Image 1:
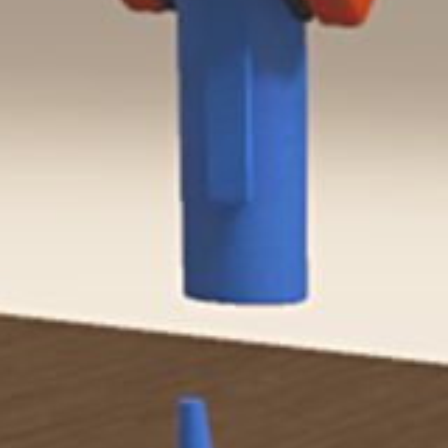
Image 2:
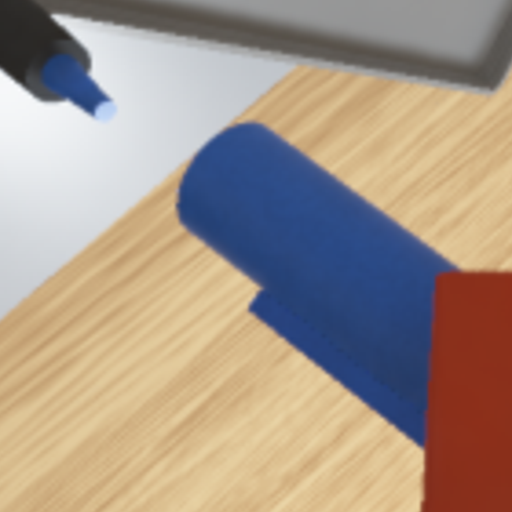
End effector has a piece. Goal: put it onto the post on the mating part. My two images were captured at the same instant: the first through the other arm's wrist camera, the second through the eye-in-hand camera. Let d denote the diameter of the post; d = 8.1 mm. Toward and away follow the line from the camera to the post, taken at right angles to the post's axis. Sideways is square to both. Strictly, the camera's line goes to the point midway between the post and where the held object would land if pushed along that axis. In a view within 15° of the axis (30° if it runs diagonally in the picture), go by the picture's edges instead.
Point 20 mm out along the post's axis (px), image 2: (241, 227)
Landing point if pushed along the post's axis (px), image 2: (154, 117)
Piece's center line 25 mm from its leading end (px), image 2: (410, 317)
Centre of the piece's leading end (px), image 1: (246, 298)
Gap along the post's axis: 11 mm
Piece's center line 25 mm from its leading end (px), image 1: (242, 68)
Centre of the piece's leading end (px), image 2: (226, 178)
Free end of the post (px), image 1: (191, 400)

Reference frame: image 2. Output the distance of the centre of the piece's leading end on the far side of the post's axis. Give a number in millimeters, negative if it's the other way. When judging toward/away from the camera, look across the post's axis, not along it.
+6

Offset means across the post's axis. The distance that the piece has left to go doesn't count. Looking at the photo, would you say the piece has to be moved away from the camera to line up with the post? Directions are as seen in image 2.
No

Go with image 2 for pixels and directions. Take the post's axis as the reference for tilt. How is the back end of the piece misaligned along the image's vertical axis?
Tilted up

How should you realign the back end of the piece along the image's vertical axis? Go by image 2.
Tilt it down
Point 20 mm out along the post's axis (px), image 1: (181, 220)
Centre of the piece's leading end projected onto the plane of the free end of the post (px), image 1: (250, 398)
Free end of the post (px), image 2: (106, 111)
